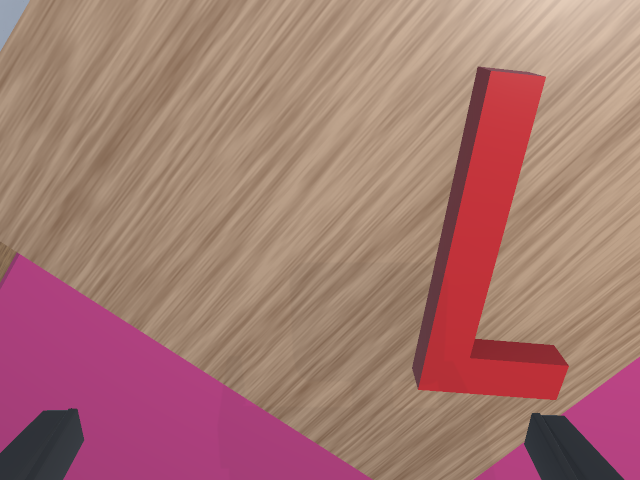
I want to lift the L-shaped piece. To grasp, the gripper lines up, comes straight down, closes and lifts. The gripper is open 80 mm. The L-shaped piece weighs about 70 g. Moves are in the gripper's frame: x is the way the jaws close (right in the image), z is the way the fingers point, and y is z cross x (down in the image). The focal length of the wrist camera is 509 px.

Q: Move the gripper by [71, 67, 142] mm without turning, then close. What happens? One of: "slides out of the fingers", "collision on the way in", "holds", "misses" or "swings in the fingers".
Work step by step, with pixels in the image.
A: Open fingertips: [372, 316] and [533, 318]
Their height above the table: 9 mm
Way in: clear.
The fingers overlap it by 9 mm from their tips.
Width at the pads: 21 mm
Once gripped, the pads press on it head-on.
Weight: about 70 g
Center of mass: [478, 279], 24 mm horizontally from the middle of where it's gripped
The pads can hold that.
Answer: holds
